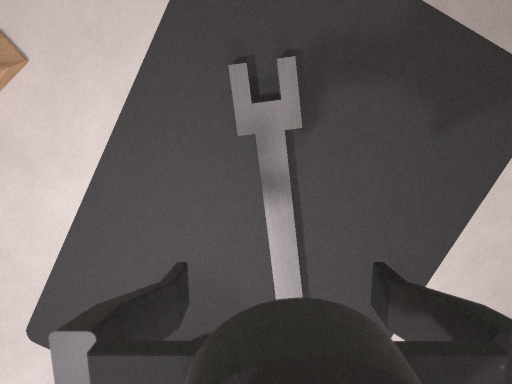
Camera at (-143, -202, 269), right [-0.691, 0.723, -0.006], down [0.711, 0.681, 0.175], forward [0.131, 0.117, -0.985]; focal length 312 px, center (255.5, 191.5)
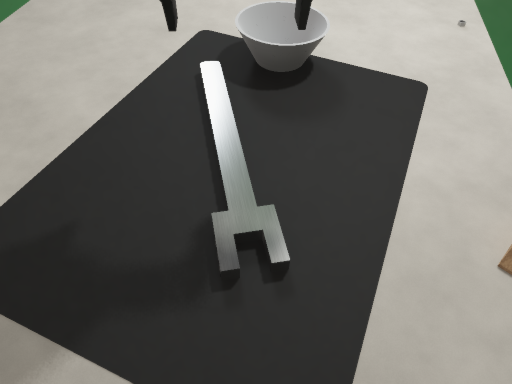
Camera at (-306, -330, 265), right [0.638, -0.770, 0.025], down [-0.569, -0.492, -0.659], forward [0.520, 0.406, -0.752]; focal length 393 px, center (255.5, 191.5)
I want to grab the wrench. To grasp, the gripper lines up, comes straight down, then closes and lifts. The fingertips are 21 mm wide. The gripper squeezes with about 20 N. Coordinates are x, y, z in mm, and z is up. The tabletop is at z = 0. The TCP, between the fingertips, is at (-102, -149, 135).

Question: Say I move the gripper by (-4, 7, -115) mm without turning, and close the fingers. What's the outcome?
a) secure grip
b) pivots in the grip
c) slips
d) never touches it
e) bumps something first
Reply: d
